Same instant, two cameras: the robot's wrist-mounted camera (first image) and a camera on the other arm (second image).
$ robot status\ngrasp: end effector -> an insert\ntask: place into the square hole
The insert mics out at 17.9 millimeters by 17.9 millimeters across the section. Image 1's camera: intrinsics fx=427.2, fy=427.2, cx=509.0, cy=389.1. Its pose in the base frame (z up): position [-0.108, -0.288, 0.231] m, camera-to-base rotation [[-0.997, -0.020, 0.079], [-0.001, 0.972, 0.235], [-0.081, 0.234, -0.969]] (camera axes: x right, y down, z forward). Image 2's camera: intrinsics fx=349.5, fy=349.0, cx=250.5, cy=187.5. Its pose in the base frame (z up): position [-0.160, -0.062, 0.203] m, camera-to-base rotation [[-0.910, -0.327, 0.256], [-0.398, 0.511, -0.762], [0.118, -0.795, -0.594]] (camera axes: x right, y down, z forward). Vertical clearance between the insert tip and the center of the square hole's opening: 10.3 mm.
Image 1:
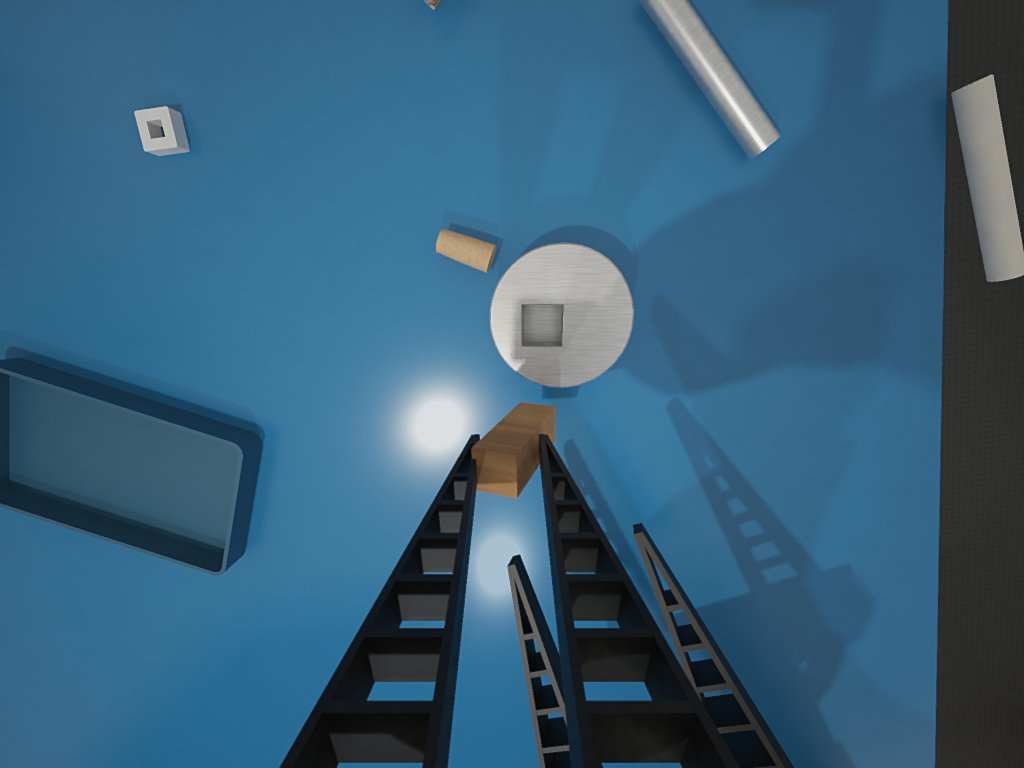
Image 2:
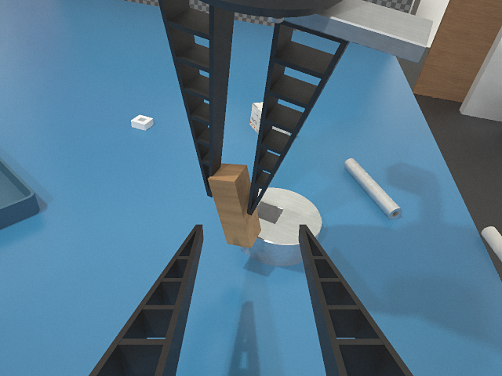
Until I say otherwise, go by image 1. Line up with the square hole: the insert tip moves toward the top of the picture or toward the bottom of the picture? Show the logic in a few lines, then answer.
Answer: Tip at [537, 421], square hole at [542, 325]
Gap along the axis ≈ 10.3 mm
Pushed straight in, it lands at [537, 415]
Its miss has a component of 89.5 px toward the bottom of the picture
Scale that way ≈ 1.99 px/mm
Offset = 89.5 / 1.99 = 45.0 mm
Final answer: up
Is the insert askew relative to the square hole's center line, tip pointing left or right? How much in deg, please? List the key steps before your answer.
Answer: Tip at [537, 421]
50 mm back along its center line: [497, 469]
If it were straight, that would be at [535, 463]
The difference has a component of 38.4 px left
At about 2.67 px/mm, that's 38.4 / 2.67 = 14.4 mm
Its tail end leans asin(14.4 / 50) = 17° that way, so its tip points right
Final answer: 17° right
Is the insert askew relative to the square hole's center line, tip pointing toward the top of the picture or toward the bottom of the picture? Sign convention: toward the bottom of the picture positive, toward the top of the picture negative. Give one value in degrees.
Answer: -5
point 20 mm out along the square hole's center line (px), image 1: [541, 330]
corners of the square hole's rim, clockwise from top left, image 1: [521, 304], [563, 304], [562, 346], [521, 346]
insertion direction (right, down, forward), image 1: [0.08, -0.23, 0.97]
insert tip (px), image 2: [244, 236]
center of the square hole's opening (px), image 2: [267, 211]
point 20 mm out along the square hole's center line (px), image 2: [271, 192]
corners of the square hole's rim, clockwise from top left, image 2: [260, 201], [283, 209], [275, 223], [251, 214]
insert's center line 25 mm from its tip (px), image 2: [237, 208]
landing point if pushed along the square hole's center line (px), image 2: [242, 247]
